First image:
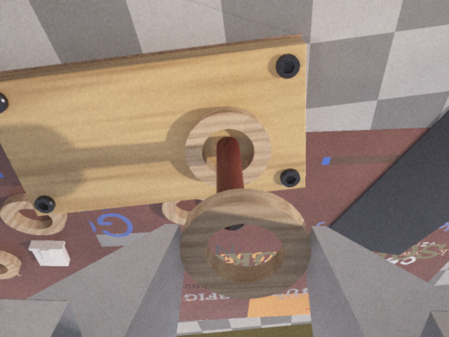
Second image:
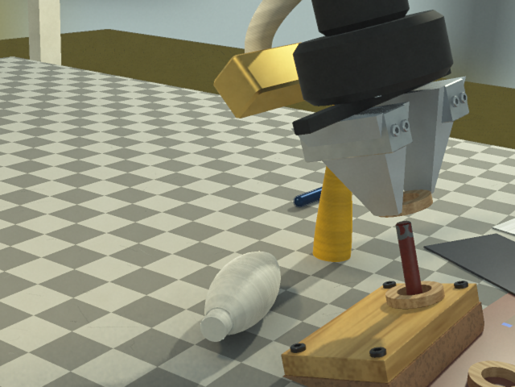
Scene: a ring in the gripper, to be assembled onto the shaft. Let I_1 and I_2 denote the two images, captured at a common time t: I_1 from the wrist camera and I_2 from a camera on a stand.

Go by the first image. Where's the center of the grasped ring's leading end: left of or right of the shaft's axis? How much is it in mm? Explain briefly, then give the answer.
Leading end at (244, 239), shaft at (232, 220)
Gap along the axis ≈ 6.1 mm
Pushed straight on, it lands at (242, 221)
Its miss has a component of 10.5 px right
Scale that way ≈ 4.25 px/mm
Offset = 10.5 / 4.25 = 2.5 mm
So: 2.5 mm right
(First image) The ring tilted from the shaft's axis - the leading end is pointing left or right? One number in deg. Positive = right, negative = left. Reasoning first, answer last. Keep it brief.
Leading end at (244, 239)
10 mm back along its center line: (244, 274)
If it were straight, that would be at (248, 274)
The difference has a component of 3.6 px left
At about 5.1 px/mm, that's 3.6 / 5.1 = 0.7 mm
Its rear end leans asin(0.7 / 10) = 4° that way, so its leading end points right
So: 4
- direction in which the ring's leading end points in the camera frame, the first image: [0.05, -0.51, 0.86]
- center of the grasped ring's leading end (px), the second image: (404, 208)
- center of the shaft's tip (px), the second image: (403, 222)
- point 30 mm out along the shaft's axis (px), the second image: (392, 159)
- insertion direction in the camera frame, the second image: [0.18, 0.97, 0.15]
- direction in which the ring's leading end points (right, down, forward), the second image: [0.24, 0.95, 0.19]
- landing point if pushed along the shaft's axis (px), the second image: (406, 220)
